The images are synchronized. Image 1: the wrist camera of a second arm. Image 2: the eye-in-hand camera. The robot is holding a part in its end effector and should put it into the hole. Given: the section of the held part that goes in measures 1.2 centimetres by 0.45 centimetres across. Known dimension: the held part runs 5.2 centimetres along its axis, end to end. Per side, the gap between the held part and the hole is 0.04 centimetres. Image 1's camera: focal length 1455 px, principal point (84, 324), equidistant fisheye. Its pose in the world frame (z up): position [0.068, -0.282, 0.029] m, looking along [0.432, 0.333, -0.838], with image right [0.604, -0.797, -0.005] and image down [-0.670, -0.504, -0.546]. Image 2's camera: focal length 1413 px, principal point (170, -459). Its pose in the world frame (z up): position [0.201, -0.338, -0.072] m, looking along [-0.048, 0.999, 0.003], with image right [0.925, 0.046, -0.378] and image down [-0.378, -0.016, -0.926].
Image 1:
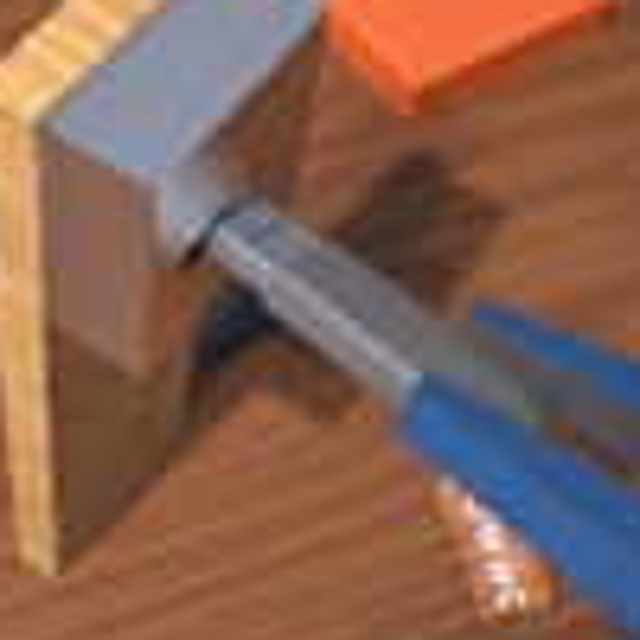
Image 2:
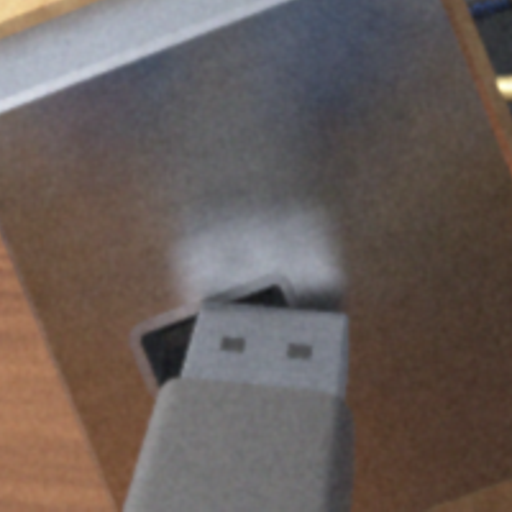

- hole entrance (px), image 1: (207, 237)
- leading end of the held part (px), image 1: (231, 222)
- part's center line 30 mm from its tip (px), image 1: (395, 347)
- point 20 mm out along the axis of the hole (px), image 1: (328, 308)
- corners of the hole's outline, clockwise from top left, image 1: (234, 197), (231, 219), (180, 277), (182, 255)
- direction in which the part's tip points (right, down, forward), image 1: [-0.70, -0.58, 0.41]
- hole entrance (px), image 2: (220, 337)
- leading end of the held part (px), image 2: (274, 332)
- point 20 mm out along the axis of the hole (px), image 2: (217, 505)
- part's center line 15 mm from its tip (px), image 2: (250, 457)
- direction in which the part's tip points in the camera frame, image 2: [0.19, -0.05, 0.98]
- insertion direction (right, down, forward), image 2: [0.05, -0.02, 1.00]
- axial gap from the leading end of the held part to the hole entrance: 1 mm
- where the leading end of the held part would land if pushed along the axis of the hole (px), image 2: (274, 325)
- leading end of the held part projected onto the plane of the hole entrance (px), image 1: (225, 218)
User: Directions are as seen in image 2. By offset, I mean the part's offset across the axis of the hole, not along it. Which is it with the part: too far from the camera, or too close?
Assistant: Too close to the camera, 1 mm.
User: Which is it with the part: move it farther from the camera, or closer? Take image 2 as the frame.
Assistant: Move it farther from the camera, 1 mm.
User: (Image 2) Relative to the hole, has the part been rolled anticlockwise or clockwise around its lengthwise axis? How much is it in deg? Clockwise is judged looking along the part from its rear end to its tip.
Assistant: clockwise, 21°
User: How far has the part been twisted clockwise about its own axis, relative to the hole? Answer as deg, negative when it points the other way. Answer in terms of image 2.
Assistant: 21
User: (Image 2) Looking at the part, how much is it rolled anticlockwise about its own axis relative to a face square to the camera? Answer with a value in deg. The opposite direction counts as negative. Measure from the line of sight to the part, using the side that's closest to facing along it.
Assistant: 11
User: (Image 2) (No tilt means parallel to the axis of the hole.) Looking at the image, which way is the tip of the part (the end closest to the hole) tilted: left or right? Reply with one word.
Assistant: right
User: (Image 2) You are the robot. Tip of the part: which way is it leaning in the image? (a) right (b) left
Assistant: a
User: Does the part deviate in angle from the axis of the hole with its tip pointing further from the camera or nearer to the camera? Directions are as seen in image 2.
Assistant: nearer
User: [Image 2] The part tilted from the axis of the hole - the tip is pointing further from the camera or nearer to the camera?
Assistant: nearer
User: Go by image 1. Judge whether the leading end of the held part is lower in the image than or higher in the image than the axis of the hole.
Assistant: higher
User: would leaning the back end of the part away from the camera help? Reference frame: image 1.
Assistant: yes
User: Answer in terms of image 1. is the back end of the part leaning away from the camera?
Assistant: no
